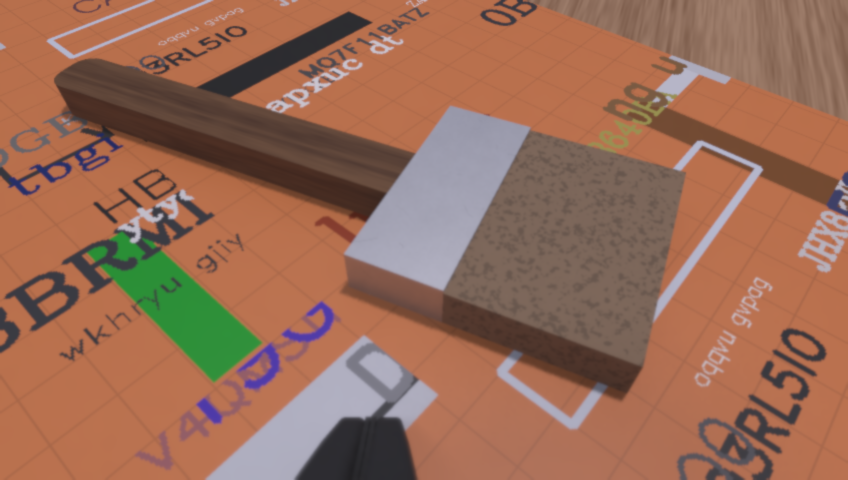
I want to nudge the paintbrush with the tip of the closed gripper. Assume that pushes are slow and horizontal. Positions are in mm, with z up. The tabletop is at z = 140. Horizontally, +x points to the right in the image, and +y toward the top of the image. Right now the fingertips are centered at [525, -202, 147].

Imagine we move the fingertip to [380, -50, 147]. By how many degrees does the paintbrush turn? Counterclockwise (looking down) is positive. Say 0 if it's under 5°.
0

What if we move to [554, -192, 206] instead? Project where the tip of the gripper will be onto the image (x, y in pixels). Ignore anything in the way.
[564, 179]

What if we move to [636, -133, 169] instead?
[821, 129]
